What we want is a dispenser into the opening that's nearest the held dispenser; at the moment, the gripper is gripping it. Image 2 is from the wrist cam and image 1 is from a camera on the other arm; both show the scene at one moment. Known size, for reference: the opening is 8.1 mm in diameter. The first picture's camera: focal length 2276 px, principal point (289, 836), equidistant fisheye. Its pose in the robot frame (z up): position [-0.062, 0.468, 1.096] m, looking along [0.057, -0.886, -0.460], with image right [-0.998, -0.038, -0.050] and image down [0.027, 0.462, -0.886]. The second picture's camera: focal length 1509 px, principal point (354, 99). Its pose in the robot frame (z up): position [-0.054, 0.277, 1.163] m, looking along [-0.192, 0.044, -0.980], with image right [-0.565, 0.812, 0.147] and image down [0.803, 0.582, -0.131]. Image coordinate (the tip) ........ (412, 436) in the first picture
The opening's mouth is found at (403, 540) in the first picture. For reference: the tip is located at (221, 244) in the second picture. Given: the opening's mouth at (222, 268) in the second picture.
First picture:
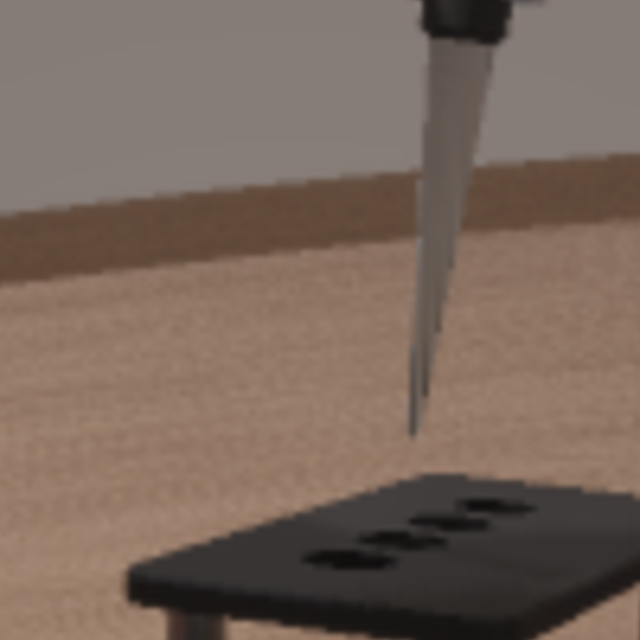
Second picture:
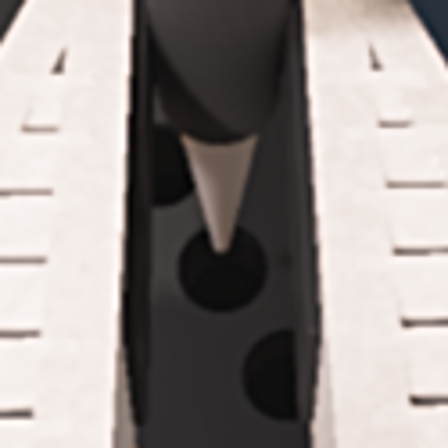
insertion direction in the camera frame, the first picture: [-0.03, 0.95, 0.30]
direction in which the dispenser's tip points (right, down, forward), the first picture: [-0.12, 0.95, 0.29]
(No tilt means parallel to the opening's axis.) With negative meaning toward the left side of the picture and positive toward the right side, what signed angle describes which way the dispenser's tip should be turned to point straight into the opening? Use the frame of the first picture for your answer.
+5°
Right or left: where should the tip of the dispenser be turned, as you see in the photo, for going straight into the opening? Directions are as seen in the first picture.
right
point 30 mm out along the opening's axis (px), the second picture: (207, 190)
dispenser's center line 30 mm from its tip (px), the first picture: (456, 90)
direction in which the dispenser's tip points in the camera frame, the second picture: [-0.08, 0.36, 0.93]
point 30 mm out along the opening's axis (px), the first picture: (418, 194)
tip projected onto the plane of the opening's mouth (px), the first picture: (407, 540)
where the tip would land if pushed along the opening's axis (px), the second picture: (225, 264)
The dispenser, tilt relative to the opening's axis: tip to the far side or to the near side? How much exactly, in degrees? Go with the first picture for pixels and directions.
near side, 1 degree
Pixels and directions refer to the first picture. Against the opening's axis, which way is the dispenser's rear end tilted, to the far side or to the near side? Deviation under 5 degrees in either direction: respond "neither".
neither
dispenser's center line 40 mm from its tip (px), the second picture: (219, 57)
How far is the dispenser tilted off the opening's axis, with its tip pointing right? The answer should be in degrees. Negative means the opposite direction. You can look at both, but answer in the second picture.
-2
